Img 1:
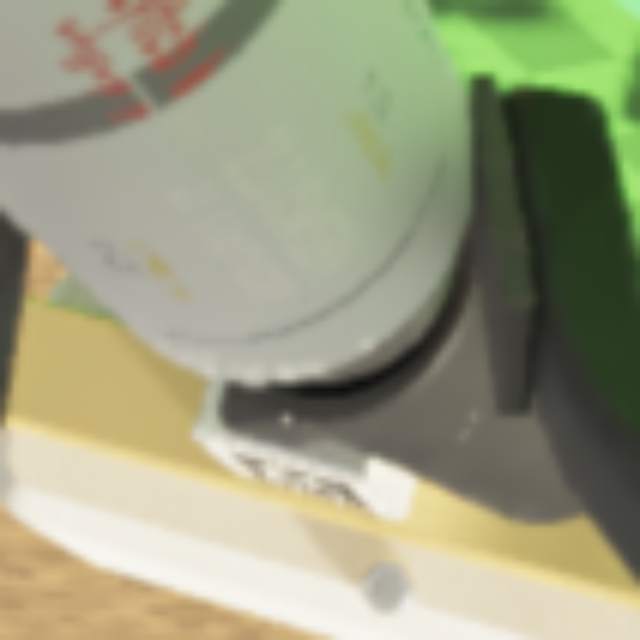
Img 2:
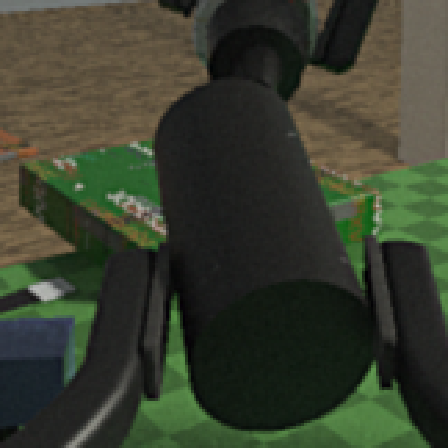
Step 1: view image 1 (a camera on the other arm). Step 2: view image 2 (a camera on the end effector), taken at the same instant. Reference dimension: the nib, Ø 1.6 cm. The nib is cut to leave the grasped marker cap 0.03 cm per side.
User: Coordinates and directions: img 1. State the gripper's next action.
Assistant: Tilt the grasped marker cap's rear end 11° to the left, pivoting on its leading end. Shift the grasped marker cap 3.2 mm to the right and 3.8 mm toward the bottom of the picture. Then push it straight on.
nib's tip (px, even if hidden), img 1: (361, 284)
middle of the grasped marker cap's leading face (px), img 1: (336, 257)
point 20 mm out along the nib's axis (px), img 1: (421, 367)
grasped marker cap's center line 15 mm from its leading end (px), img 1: (423, 311)
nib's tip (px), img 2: (255, 95)
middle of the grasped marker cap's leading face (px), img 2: (224, 140)
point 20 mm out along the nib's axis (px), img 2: (254, 168)
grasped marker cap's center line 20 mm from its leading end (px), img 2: (250, 233)
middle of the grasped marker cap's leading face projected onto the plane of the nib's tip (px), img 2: (226, 113)
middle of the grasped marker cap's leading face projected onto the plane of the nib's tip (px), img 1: (310, 221)
